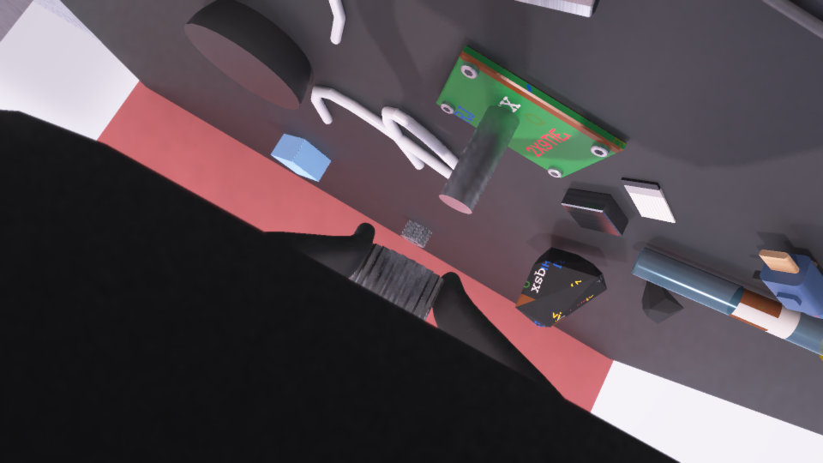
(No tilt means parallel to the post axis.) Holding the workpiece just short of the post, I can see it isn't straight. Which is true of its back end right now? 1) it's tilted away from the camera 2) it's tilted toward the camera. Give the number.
2

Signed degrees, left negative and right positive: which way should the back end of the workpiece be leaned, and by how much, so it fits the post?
-2°

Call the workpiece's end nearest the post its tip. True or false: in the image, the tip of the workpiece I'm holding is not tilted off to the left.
False

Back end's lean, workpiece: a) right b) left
a

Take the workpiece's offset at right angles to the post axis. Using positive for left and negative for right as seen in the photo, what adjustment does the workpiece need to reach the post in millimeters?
-5.6 mm

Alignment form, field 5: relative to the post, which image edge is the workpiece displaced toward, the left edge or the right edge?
Left edge

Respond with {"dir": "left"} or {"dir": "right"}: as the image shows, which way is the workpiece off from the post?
{"dir": "left"}
